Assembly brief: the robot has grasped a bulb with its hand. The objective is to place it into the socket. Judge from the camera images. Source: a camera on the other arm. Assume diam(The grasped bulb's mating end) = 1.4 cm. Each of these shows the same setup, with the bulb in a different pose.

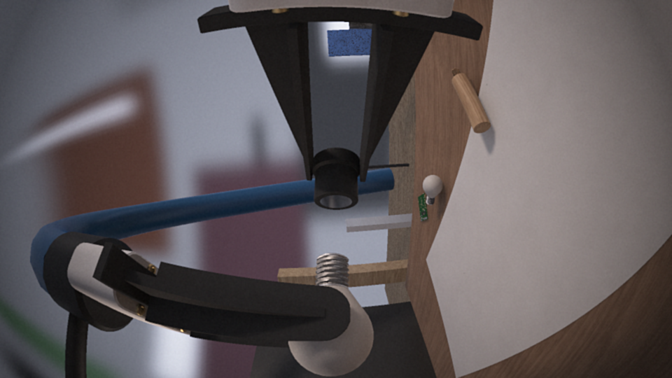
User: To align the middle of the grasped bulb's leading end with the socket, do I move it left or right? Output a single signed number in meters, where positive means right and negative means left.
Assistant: 0.0012
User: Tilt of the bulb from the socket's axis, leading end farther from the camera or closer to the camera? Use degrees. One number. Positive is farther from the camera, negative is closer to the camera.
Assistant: 12.5
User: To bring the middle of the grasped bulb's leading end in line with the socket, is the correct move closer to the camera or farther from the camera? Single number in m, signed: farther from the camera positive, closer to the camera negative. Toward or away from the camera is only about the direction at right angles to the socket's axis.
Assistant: 0.0043

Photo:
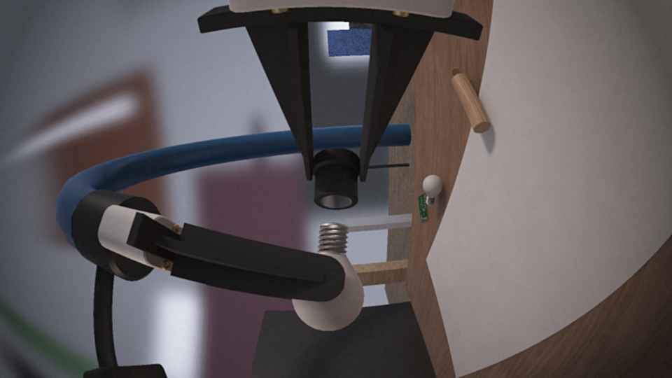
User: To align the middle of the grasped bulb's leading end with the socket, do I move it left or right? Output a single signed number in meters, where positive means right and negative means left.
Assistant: 0.0007
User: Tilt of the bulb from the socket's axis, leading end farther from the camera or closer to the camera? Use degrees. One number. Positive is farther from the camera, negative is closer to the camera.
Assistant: -5.8
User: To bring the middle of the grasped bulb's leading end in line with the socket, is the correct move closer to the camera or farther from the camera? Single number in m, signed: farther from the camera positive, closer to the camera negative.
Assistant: -0.0016

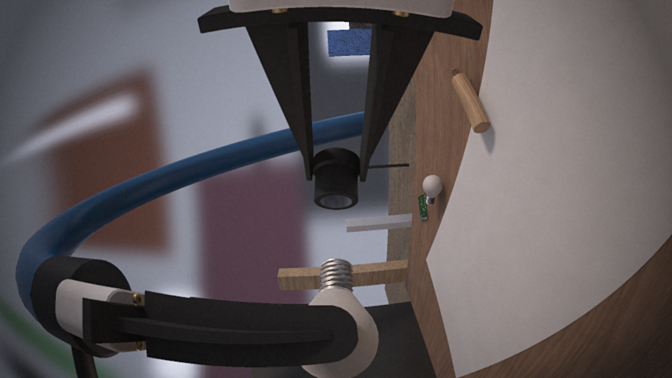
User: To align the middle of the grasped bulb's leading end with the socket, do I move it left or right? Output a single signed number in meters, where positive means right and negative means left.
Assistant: -0.0005
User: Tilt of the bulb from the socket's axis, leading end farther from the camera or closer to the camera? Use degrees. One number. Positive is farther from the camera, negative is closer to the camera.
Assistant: 20.6
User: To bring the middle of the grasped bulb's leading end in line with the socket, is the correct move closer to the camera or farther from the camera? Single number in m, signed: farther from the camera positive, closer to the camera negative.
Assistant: 0.0017

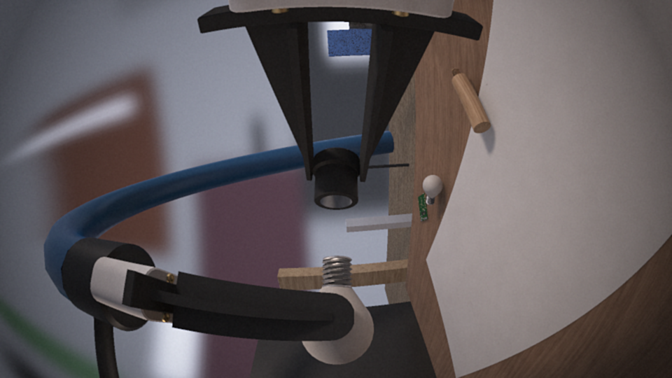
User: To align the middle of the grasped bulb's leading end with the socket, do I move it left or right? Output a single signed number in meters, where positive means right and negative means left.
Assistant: -0.0007
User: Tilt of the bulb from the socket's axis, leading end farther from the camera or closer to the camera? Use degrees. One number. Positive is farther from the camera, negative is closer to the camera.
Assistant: 1.9
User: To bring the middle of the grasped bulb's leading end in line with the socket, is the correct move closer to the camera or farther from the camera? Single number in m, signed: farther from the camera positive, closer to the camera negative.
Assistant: -0.0054

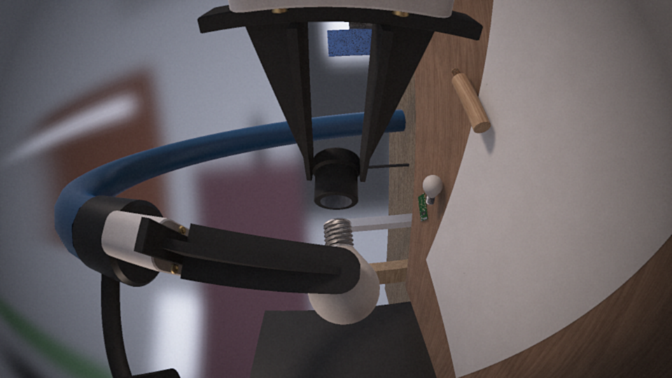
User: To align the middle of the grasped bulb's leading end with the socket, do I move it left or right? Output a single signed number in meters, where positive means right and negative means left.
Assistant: -0.0006
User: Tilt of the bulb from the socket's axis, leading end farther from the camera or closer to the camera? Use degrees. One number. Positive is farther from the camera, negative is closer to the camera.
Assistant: 4.9
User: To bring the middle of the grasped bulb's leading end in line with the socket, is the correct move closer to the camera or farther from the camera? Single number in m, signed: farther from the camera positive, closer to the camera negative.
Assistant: -0.0072

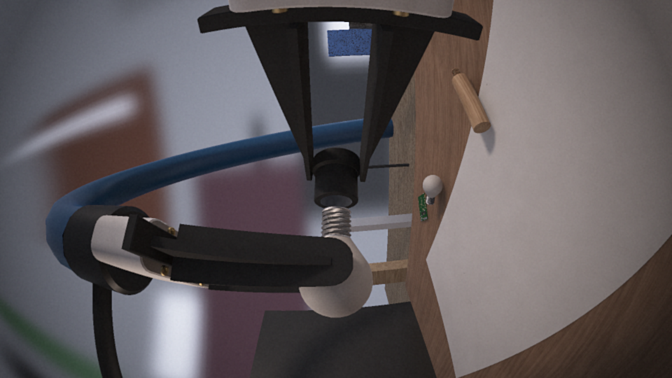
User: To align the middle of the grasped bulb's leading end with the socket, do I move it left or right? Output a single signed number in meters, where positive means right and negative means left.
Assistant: -0.0002
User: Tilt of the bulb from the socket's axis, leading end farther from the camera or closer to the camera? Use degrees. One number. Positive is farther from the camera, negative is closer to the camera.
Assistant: 0.0
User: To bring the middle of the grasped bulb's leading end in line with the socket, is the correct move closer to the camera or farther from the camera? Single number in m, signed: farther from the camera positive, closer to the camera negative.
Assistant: 0.0000

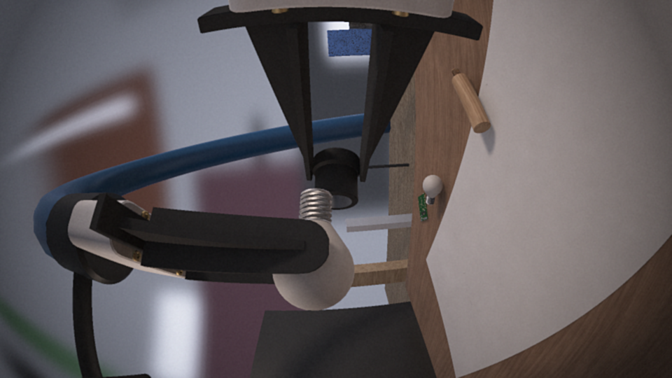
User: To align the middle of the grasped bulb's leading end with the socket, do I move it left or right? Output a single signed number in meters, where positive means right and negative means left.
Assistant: 0.0090
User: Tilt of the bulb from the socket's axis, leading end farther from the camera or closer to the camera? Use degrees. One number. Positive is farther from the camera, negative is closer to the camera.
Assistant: 0.0
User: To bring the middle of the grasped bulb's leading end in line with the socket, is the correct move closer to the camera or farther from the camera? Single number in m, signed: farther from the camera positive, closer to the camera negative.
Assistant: 0.0113

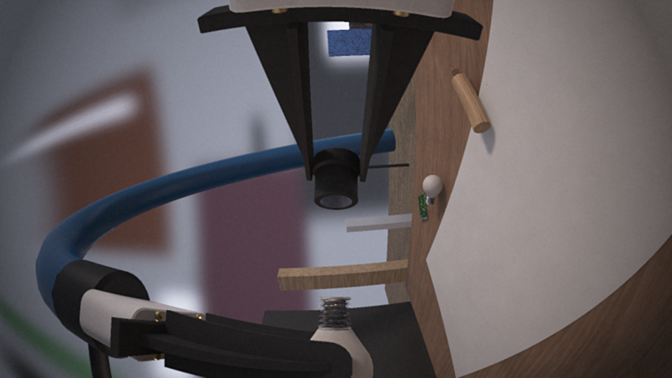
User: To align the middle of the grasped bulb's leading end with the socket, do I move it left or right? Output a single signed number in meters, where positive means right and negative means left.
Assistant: 0.0000
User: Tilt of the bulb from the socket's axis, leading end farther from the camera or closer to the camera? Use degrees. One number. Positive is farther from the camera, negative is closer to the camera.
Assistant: 0.0
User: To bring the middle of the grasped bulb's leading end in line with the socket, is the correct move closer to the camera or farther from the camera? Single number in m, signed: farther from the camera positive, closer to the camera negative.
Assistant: 0.0000
